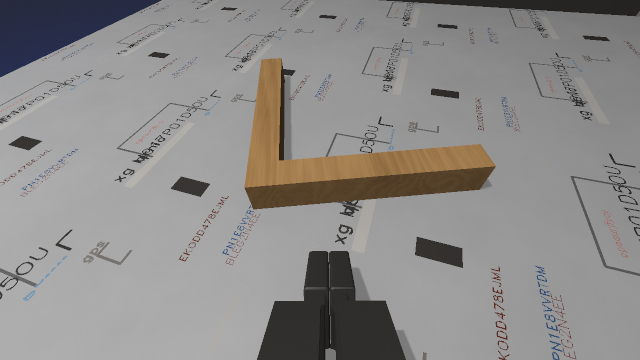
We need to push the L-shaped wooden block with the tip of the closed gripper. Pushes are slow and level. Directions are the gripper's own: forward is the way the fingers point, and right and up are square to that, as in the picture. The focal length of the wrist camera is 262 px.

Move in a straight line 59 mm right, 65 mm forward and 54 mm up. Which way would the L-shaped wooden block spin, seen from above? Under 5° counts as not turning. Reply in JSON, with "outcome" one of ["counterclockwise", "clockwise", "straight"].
{"outcome": "counterclockwise"}

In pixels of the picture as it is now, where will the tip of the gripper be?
(416, 145)

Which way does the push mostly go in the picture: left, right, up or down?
up

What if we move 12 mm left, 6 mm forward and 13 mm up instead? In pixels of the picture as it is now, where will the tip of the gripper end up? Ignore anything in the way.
(303, 242)
